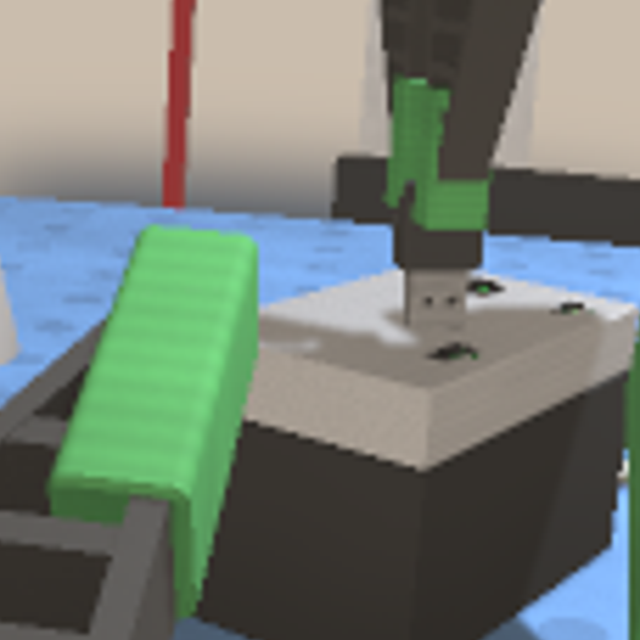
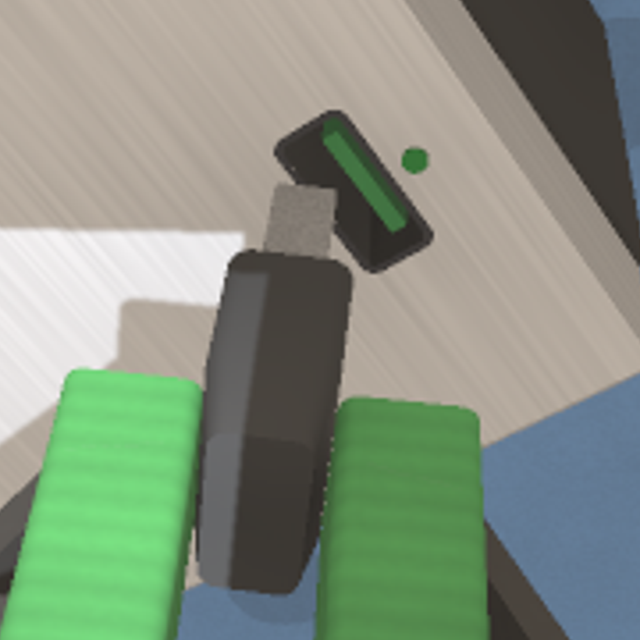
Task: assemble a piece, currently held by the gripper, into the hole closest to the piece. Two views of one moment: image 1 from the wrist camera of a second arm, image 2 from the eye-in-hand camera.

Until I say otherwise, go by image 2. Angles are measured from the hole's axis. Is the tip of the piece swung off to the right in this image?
Yes.

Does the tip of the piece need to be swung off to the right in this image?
No.

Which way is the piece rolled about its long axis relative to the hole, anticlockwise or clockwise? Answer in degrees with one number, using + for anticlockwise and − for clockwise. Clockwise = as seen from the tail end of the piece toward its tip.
-40

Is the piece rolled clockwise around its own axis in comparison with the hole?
Yes

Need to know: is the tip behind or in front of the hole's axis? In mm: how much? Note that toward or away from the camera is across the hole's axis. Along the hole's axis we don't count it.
2.6 mm behind

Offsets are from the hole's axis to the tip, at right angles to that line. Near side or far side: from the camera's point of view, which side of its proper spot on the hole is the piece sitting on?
Far side

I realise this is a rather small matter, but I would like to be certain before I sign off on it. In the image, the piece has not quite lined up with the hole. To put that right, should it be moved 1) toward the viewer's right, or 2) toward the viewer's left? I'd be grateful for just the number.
1

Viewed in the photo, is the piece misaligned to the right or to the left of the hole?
Left

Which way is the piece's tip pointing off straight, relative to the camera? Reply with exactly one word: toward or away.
toward

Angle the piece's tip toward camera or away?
away
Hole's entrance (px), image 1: (451, 352)
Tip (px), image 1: (434, 325)
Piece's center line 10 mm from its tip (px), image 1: (436, 277)
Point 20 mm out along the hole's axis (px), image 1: (460, 256)
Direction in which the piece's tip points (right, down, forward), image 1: [-0.03, 0.97, 0.25]
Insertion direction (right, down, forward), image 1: [-0.07, 0.96, 0.28]
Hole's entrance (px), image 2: (354, 194)
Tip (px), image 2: (298, 253)
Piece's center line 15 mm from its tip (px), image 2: (277, 376)
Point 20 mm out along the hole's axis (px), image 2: (346, 348)
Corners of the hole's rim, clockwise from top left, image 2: (279, 149), (336, 114), (427, 237), (372, 268)
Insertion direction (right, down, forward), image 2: [0.11, -0.66, 0.75]
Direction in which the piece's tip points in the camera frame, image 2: [0.16, -0.67, 0.72]
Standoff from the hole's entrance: 4.6 mm
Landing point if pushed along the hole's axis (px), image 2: (302, 221)
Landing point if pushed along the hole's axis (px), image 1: (432, 347)

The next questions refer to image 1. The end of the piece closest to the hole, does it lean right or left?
It leans right.

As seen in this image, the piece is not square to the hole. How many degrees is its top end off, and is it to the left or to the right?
3 degrees, to the left
